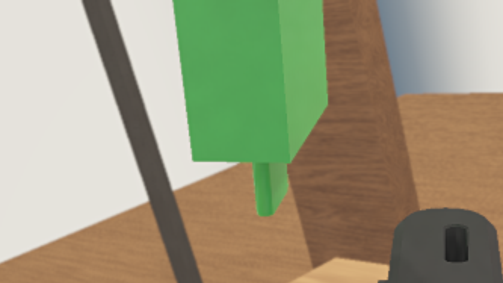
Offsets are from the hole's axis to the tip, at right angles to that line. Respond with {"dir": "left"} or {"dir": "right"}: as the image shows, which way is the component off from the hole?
{"dir": "left"}
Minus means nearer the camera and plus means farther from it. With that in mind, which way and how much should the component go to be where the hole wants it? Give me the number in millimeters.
-13.1 mm
